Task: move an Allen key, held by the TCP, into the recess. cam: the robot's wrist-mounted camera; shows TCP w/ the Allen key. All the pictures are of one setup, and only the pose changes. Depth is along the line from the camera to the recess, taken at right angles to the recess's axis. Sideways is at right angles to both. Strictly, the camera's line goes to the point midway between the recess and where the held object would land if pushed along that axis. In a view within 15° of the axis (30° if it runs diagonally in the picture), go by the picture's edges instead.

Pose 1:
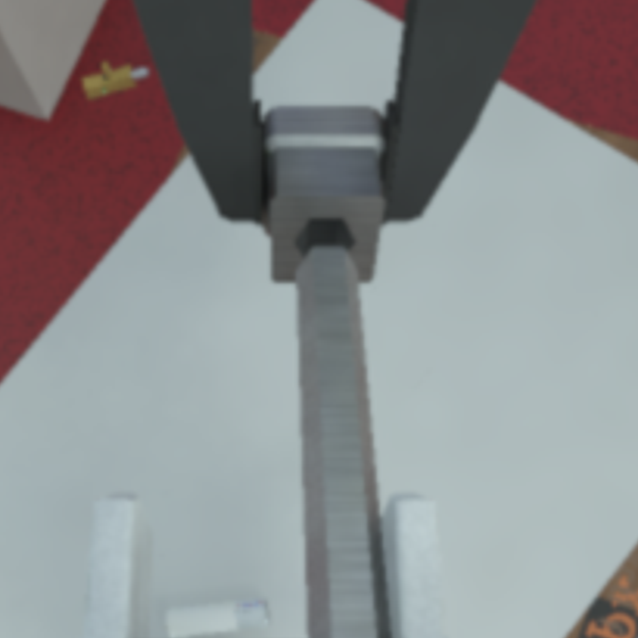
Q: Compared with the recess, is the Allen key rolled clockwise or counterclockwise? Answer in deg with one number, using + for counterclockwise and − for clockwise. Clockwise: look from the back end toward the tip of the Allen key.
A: 0
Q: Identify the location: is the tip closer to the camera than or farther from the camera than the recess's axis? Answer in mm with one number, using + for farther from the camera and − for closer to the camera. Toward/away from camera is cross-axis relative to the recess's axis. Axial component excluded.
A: 0
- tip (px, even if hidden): [326, 268]

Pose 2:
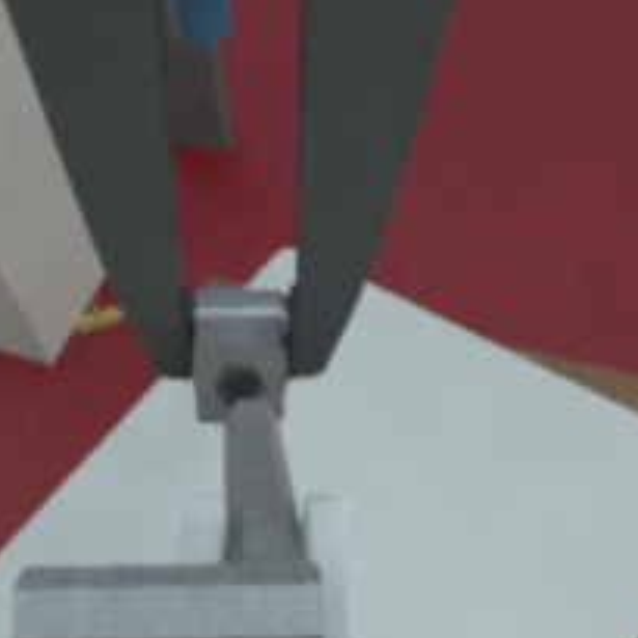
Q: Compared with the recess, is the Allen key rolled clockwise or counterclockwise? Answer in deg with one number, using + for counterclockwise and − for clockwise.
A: -1
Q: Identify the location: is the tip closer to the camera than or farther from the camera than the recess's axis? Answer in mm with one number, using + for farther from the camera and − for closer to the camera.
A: 0
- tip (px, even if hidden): [251, 422]

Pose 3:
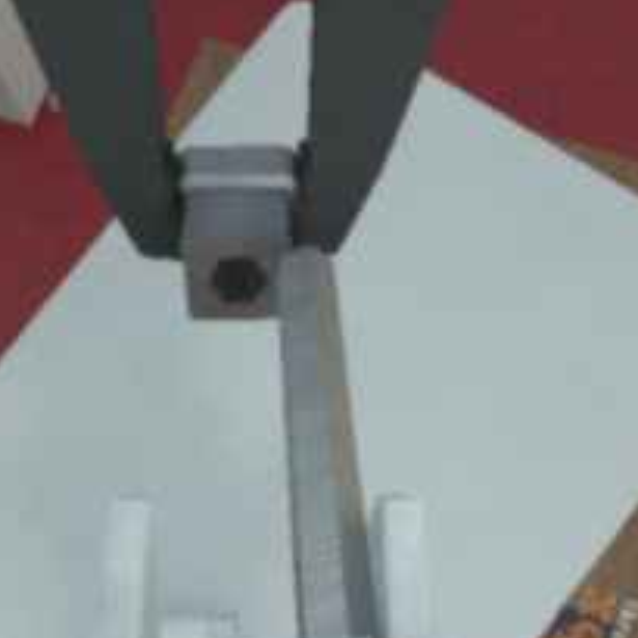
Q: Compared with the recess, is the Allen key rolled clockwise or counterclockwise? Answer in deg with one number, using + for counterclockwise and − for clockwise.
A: 22
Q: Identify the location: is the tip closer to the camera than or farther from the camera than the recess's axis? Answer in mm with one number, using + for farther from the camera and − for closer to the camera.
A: -4
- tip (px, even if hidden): [304, 269]

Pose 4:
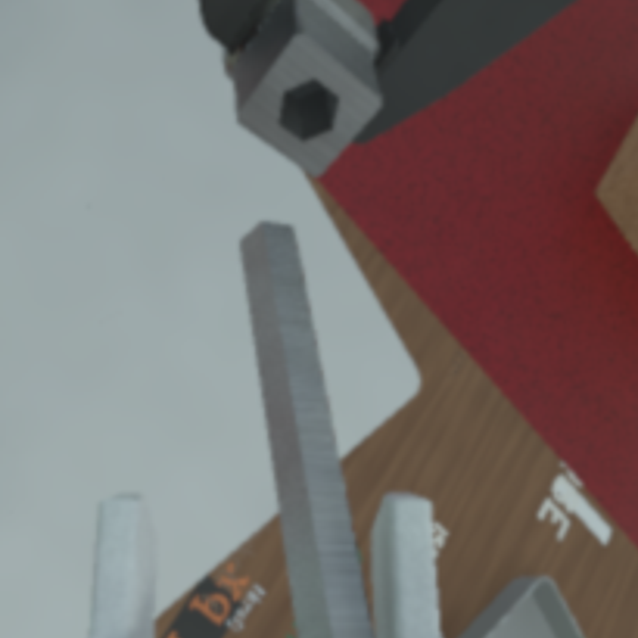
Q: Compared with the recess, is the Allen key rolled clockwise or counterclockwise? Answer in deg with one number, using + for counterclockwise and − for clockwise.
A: 21
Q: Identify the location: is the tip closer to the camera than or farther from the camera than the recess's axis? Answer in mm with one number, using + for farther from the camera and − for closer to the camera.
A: 7
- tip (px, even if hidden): [269, 242]

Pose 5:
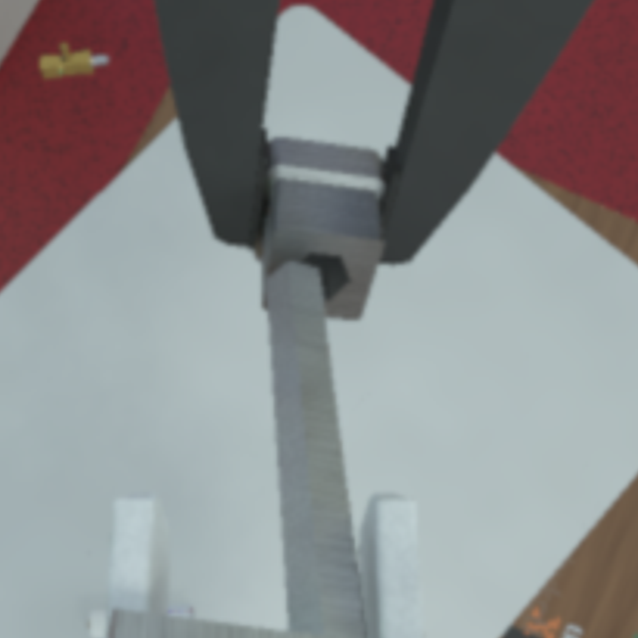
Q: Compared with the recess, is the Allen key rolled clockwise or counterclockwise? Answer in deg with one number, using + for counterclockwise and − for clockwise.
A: -10
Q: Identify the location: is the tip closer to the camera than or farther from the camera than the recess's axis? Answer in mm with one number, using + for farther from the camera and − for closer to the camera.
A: -1
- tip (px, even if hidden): [294, 284]

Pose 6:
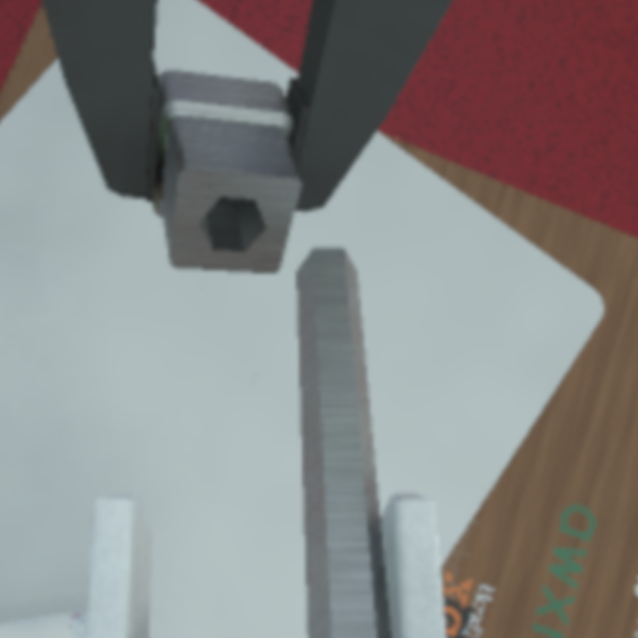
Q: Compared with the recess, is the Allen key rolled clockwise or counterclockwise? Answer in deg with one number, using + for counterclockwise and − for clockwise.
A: 11
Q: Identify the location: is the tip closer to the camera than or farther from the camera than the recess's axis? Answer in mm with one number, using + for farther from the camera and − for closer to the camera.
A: 12
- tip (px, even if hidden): [326, 268]

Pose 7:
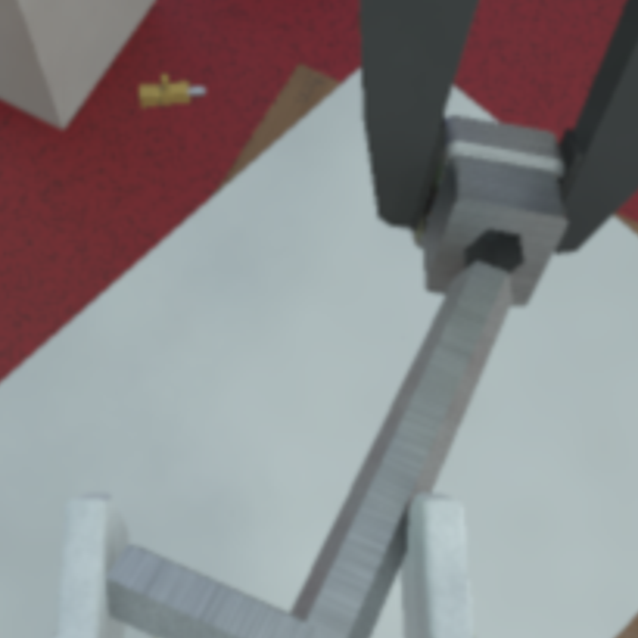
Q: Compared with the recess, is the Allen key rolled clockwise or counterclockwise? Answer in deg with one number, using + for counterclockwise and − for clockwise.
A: 2
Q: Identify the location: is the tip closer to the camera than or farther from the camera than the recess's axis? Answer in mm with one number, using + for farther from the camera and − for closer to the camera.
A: 1
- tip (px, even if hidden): [484, 287]

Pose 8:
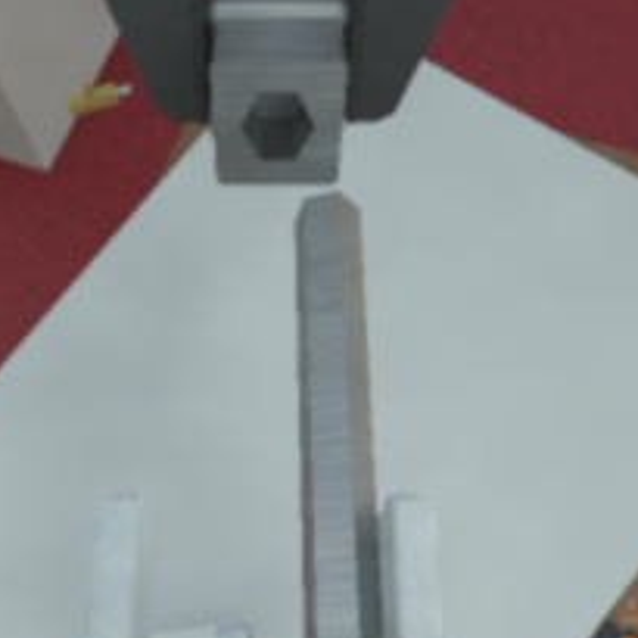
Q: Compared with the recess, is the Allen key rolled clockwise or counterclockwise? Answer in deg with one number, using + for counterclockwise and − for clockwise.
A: 15
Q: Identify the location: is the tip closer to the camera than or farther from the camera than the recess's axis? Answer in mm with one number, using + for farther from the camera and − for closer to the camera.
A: 12
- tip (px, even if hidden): [326, 212]
